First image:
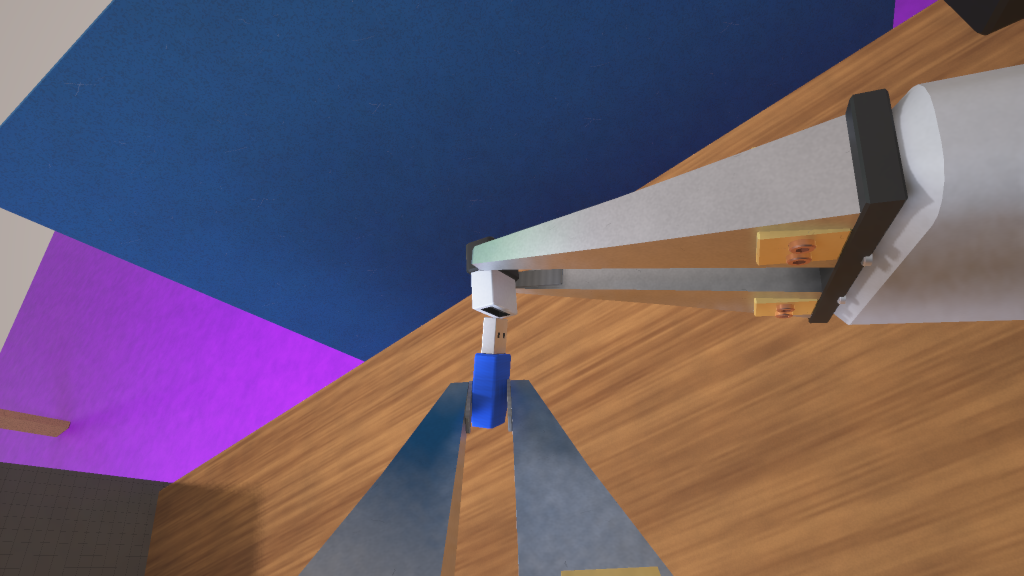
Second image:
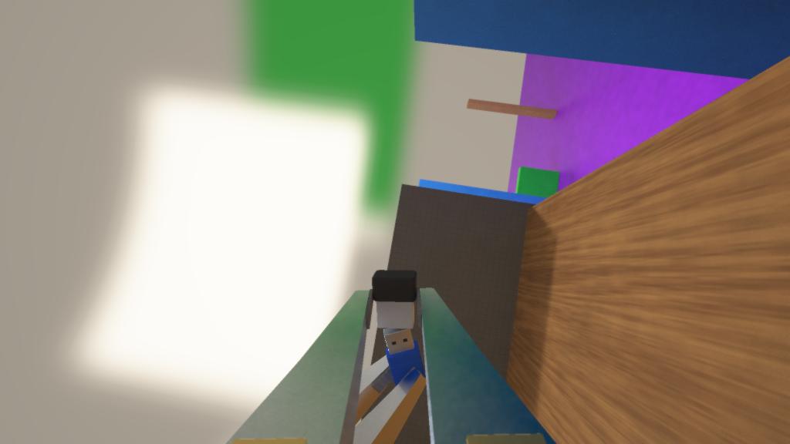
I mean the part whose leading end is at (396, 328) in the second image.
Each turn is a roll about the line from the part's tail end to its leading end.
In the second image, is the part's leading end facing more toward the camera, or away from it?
Toward

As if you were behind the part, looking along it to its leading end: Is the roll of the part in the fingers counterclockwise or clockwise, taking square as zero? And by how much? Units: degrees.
Counterclockwise, 19°

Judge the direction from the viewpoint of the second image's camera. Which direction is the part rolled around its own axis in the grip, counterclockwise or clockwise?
Clockwise

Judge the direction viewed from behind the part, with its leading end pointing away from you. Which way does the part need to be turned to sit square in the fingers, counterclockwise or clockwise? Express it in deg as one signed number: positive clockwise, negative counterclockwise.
19

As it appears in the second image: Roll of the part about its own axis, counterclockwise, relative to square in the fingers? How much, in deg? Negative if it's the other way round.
-19
